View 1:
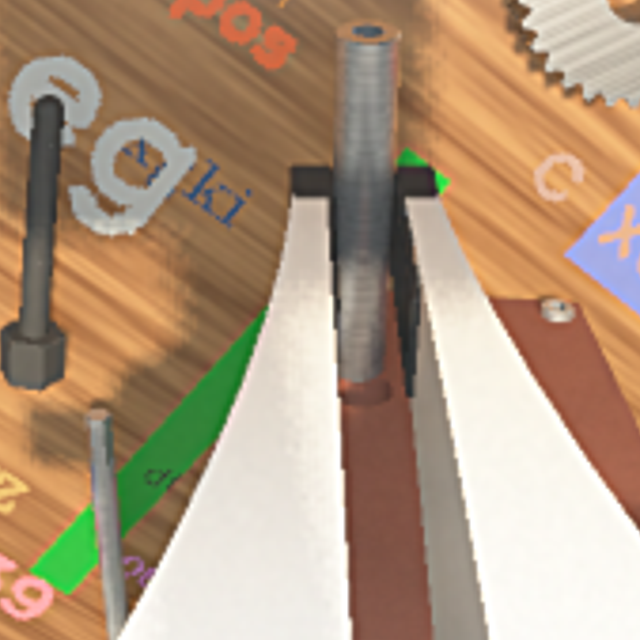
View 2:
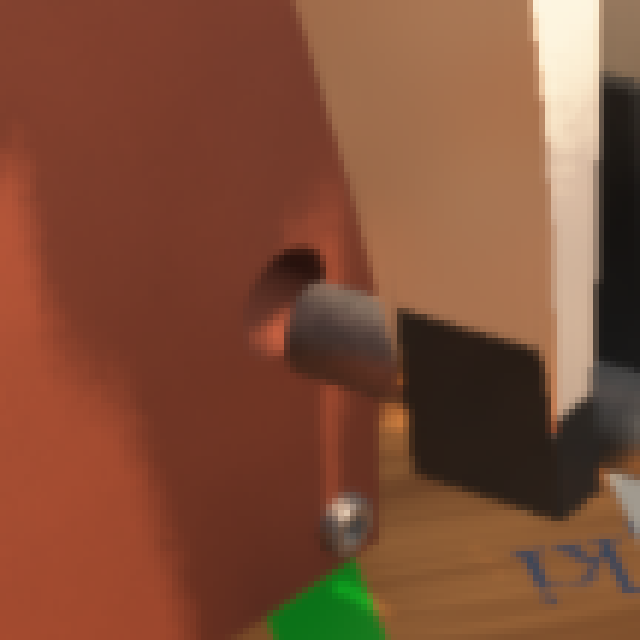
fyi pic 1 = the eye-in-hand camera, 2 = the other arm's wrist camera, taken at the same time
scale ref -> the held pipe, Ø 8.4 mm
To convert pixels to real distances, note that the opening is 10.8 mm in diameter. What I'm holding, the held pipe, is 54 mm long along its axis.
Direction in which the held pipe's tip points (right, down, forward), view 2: [-0.72, -0.23, 0.66]
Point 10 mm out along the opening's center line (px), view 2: (369, 347)
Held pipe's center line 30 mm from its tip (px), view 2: (603, 416)

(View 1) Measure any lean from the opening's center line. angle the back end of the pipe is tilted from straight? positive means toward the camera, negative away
+8.8°

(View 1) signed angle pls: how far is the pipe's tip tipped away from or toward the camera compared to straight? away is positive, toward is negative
+8.8°
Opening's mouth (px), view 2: (284, 302)
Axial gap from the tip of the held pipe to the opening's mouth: 3.3 mm
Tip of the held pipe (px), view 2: (314, 329)
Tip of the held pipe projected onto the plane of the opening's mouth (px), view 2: (286, 314)

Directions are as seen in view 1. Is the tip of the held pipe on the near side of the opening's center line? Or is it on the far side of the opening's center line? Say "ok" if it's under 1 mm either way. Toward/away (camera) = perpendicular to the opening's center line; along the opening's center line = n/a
Far side

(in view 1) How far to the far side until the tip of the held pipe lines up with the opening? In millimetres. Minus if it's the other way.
-1.4
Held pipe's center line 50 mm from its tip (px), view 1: (367, 61)
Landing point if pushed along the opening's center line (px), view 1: (354, 382)

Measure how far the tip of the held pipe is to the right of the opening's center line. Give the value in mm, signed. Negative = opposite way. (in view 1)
-0.5
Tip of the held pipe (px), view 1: (357, 364)
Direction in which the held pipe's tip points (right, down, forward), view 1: [0.00, 0.88, 0.48]
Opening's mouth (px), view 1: (357, 387)
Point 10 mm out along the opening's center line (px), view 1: (364, 330)
